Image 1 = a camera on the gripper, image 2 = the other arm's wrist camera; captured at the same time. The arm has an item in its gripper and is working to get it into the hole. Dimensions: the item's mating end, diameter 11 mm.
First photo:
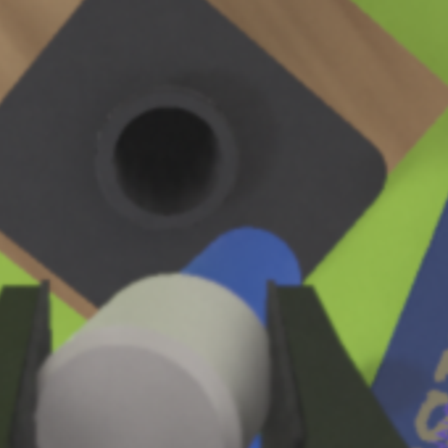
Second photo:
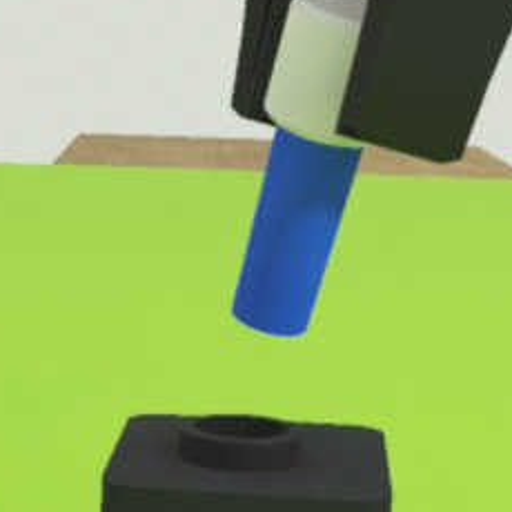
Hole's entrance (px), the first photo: (167, 161)
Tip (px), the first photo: (249, 277)
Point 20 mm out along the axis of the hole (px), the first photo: (177, 195)
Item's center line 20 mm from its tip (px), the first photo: (203, 338)
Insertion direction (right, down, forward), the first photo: [-0.04, -0.22, 0.98]
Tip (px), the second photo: (269, 318)
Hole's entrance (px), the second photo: (240, 427)
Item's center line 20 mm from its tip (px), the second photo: (308, 177)
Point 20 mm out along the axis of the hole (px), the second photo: (247, 269)
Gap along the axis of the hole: 12 mm
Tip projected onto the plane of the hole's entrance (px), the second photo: (265, 407)
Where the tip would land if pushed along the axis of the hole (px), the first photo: (238, 250)

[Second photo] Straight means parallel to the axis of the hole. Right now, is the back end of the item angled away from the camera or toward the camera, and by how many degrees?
Toward the camera, 13 degrees

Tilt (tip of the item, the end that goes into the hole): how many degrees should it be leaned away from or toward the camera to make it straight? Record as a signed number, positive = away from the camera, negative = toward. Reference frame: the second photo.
-13°

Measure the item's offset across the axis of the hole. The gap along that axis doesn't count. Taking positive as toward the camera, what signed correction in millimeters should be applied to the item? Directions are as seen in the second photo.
+12 mm

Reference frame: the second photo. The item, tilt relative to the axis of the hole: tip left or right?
Left

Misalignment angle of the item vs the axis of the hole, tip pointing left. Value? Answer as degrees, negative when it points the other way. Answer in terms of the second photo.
12

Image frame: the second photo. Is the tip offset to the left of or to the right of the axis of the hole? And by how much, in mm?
Right, 3 mm

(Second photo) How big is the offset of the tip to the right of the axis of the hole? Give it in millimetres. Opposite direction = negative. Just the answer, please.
3

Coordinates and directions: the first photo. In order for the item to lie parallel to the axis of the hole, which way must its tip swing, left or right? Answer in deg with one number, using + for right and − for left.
-18

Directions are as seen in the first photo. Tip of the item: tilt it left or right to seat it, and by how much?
Left by 18°
